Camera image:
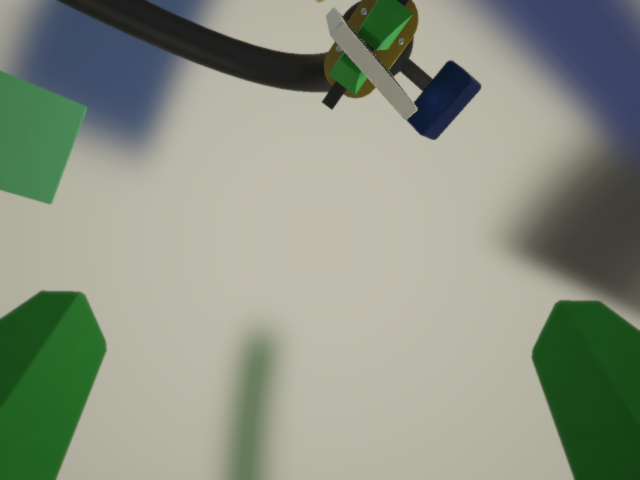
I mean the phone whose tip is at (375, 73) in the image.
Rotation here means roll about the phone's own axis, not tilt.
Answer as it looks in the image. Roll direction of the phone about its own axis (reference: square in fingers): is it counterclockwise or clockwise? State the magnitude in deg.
Clockwise, 12°
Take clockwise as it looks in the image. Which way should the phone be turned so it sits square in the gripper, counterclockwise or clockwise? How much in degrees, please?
Counterclockwise, 12°
